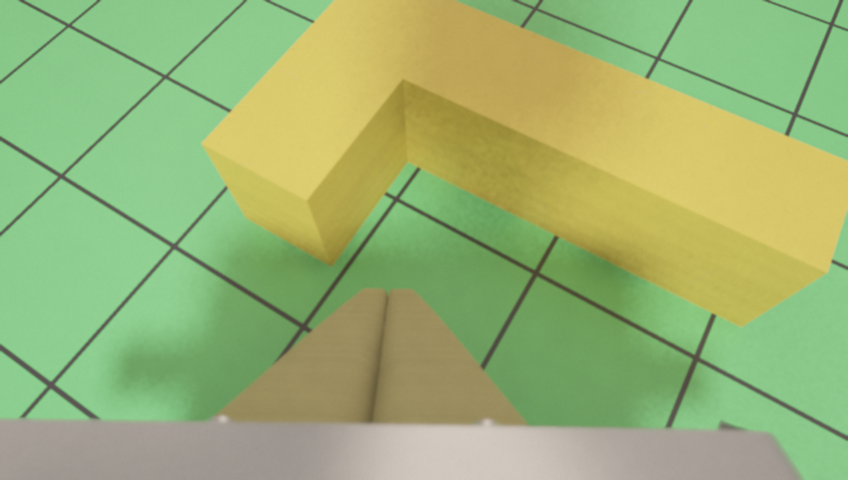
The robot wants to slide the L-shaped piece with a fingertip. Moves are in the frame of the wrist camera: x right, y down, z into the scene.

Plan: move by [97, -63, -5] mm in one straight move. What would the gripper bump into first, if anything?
The L-shaped piece

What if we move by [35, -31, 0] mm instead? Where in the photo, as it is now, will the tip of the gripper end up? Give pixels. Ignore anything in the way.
[540, 180]

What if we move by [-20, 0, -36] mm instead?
[254, 343]

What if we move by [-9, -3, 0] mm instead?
[351, 302]

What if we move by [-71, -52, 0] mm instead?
[81, 92]
